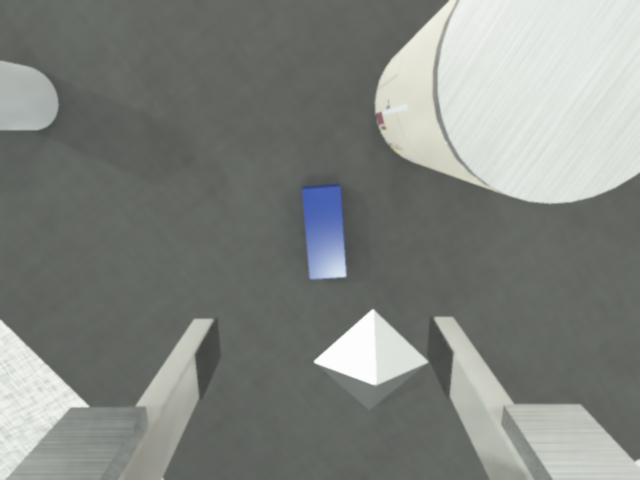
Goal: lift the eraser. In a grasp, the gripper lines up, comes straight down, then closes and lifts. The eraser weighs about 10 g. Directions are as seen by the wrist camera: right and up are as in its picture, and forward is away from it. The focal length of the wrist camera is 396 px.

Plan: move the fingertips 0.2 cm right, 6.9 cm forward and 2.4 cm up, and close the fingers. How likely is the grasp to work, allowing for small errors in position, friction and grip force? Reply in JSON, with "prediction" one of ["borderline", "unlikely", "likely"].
{"prediction": "unlikely"}

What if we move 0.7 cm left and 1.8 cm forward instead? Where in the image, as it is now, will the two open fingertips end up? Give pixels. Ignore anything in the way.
(214, 327) and (401, 326)

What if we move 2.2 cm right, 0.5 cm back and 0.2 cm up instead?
(273, 334) and (488, 333)

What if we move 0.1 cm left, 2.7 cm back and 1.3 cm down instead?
(194, 398) and (446, 396)

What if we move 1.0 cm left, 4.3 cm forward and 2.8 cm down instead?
(220, 371) and (383, 370)

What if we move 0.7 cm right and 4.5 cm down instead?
(236, 450) and (445, 449)

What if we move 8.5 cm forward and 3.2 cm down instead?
(255, 355) and (389, 355)

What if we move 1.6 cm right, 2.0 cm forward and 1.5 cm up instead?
(267, 293) and (452, 291)

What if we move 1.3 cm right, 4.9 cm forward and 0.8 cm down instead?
(269, 329) and (427, 328)
